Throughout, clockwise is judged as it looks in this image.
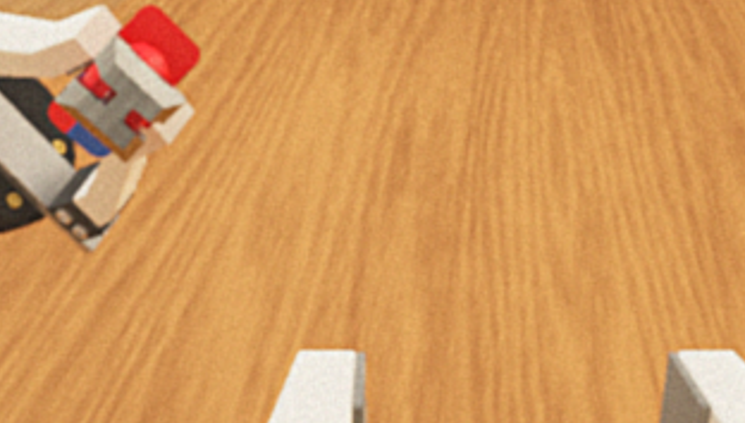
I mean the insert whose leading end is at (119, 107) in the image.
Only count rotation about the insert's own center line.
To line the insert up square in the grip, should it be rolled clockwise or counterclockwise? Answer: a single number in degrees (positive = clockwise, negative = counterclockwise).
7
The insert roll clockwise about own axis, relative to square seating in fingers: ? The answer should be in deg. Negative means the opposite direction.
-7
